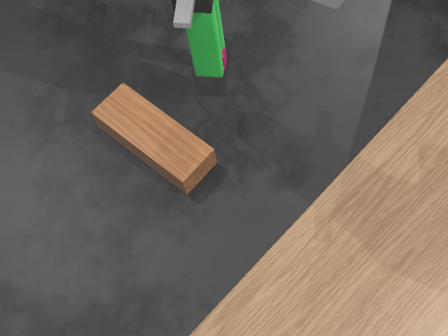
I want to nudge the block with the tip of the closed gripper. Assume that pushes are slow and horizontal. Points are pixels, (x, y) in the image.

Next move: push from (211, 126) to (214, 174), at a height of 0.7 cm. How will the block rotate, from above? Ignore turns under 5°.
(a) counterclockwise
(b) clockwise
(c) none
b
